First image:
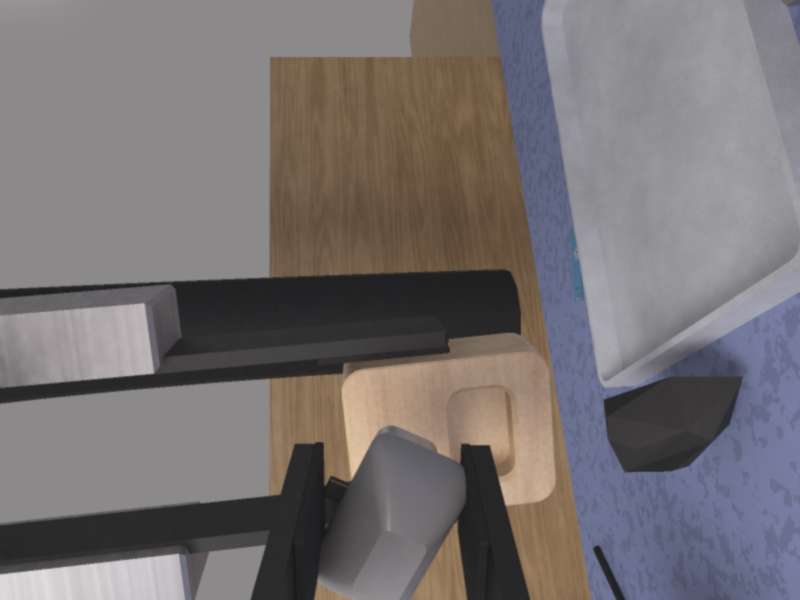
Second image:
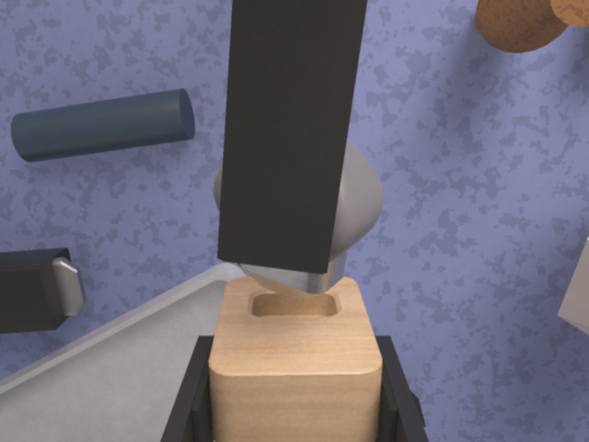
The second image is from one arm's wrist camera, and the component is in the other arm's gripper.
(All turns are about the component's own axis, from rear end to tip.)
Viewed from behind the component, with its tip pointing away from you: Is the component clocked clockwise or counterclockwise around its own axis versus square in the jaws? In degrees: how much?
clockwise, 25°
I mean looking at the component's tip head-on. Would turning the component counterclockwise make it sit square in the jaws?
no
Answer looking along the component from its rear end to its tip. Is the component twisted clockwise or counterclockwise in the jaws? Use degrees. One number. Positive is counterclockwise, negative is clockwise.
-25
